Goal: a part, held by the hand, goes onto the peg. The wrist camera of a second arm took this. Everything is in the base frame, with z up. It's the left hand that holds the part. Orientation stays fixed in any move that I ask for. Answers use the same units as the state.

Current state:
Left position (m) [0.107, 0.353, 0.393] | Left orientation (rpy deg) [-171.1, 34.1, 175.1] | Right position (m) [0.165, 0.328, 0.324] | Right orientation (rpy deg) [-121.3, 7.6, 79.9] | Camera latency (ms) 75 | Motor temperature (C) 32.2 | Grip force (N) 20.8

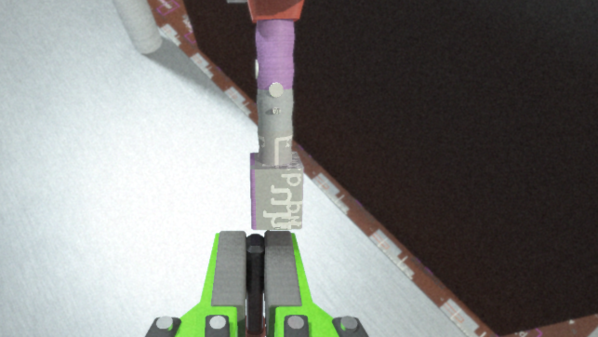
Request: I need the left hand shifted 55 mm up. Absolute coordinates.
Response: [0.107, 0.353, 0.448]
